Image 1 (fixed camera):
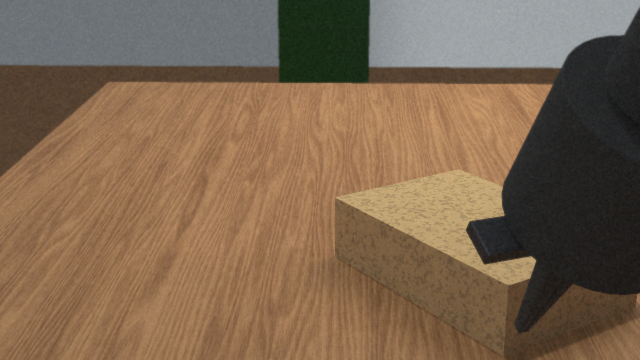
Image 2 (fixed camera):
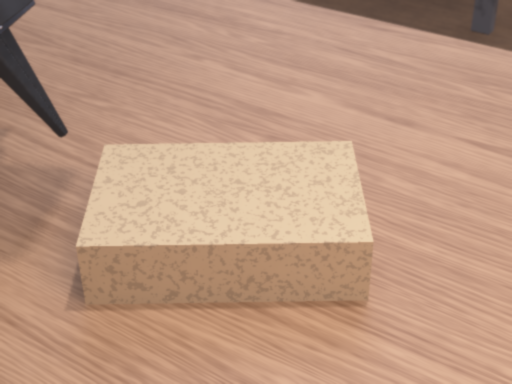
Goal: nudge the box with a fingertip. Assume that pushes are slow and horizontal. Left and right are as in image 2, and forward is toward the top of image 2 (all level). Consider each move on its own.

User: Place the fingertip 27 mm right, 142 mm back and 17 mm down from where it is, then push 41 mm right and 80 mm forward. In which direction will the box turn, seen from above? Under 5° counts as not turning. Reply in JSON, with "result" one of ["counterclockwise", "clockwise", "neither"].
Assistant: {"result": "clockwise"}

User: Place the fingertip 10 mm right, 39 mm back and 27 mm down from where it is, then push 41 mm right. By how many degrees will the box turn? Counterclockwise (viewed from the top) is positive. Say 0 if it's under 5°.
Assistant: -7

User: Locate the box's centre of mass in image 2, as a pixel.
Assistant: [227, 217]

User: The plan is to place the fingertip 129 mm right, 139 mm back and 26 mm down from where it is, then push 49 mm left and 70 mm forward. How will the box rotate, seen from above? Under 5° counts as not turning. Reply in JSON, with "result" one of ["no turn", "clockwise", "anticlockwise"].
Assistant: {"result": "clockwise"}

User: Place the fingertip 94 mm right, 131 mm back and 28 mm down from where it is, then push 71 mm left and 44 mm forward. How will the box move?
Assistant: It slides, and turns clockwise by about 20° (seen from above).

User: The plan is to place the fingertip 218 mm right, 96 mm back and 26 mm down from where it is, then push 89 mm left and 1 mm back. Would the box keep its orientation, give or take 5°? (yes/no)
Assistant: no

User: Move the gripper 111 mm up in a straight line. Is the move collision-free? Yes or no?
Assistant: Yes

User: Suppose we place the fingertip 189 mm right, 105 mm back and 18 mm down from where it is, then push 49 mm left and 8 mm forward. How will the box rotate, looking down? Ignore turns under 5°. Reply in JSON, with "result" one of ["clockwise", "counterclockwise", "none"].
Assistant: {"result": "clockwise"}

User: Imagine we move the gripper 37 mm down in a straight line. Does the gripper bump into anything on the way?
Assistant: Yes

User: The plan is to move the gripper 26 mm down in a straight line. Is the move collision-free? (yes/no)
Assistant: yes
